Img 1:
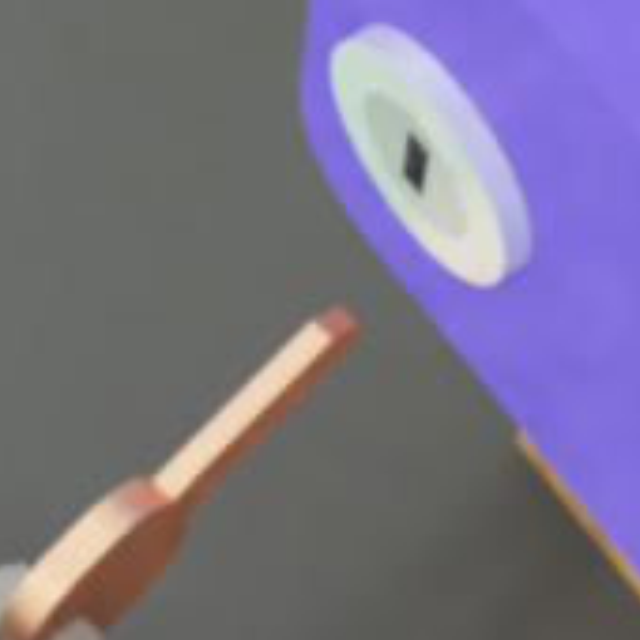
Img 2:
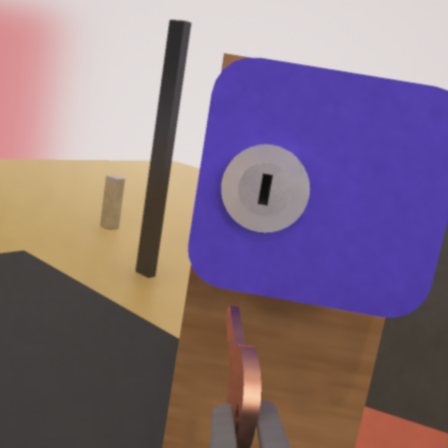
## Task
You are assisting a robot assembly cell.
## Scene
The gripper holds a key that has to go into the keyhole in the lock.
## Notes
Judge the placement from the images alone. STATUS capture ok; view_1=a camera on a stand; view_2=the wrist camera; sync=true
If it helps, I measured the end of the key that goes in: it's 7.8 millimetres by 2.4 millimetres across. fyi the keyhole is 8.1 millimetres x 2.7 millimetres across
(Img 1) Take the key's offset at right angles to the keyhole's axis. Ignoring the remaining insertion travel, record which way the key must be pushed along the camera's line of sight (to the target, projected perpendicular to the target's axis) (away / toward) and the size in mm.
Toward, 32.8 mm

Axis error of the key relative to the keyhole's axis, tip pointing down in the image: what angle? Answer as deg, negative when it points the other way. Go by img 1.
-12.2

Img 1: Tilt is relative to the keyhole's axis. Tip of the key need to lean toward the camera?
No

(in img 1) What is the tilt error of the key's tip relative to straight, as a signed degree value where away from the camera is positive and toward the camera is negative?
-6.0°

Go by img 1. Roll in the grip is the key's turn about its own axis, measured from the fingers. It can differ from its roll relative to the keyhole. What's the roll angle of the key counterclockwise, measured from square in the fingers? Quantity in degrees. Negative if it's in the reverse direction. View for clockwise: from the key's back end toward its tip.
-12.6
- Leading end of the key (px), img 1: (348, 319)
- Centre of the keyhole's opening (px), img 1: (415, 164)
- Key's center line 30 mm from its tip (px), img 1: (107, 563)
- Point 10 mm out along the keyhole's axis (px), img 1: (313, 229)
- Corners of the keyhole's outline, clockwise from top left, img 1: (409, 128), (429, 153), (422, 198), (402, 174)
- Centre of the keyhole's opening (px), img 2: (265, 189)
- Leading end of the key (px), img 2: (231, 312)
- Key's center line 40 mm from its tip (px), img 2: (246, 424)
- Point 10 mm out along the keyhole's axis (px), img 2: (265, 196)
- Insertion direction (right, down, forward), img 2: [0.07, -0.19, 0.98]
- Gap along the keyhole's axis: 1.9 mm
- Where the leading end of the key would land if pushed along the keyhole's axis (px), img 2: (231, 309)
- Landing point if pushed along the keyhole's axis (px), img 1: (366, 308)

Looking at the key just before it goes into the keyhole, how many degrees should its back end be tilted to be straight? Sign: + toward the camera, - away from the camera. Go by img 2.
+10.1°

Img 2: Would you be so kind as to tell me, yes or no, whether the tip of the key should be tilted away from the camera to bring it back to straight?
Yes
